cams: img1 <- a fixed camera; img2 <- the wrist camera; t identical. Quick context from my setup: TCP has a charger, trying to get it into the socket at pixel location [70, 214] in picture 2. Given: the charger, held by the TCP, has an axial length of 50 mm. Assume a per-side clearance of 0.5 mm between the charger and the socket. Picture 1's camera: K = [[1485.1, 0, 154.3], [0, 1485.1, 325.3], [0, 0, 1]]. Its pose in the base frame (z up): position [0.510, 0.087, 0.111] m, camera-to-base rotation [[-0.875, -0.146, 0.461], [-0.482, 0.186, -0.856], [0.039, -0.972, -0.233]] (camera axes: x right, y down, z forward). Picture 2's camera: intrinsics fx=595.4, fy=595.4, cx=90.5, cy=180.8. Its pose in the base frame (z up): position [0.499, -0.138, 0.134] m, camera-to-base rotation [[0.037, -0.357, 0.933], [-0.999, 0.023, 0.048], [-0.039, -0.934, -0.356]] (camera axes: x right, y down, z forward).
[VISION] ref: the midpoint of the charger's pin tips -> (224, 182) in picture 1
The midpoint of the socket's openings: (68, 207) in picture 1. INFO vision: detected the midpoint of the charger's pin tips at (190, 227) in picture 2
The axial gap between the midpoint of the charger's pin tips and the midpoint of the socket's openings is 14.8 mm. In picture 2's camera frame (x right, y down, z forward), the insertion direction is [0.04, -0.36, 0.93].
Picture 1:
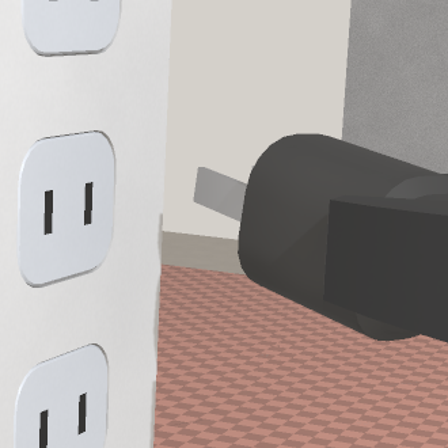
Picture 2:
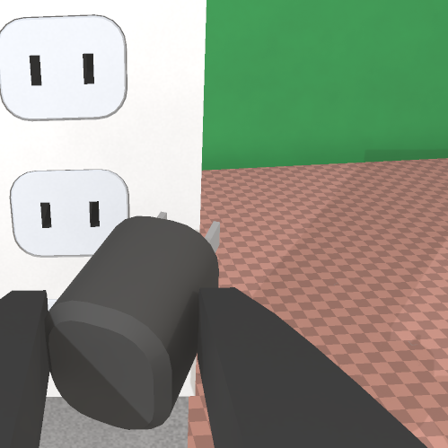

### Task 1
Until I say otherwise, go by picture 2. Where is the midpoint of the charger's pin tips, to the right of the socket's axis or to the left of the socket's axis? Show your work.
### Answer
Tip at (190, 227), socket at (70, 214)
Gap along the axis ≈ 14.8 mm
Pushed straight in, it lands at (183, 202)
Its miss has a component of 113.7 px to the right
Scale that way ≈ 3.86 px/mm
Offset = 113.7 / 3.86 = 29.5 mm
Final answer: right

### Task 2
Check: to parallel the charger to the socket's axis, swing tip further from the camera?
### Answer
yes

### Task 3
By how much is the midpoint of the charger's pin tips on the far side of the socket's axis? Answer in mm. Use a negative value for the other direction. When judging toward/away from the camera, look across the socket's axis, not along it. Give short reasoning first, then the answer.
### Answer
Picture 2: tip at (190, 227), socket at (70, 214)
Picture 1: tip at (224, 182), socket at (68, 207)
Let g be the gap along the axis, d the offset away from picture 2's camera, and s the offset to the right in picture 2
s ≈ 29.5 mm
In picture 2 it looks -1.7 mm out along the axis: 0.41 g + 0.89 d - 0.21 s = -1.7
In picture 1 it looks 27.4 mm out along the axis: 0.85 g + 0.11 d + 0.51 s = 27.4
Solving: g = 14.8 mm, d = -1.7 mm
Final answer: -1.7

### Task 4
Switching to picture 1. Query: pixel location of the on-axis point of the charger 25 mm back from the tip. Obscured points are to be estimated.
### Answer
(317, 220)

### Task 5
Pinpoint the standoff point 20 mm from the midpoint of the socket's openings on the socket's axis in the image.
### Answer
(173, 221)

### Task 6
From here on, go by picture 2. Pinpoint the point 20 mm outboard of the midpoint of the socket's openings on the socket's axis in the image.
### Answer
(64, 250)

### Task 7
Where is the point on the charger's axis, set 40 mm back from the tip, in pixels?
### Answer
(123, 338)

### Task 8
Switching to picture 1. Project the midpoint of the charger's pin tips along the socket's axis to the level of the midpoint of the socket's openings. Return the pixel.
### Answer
(153, 174)
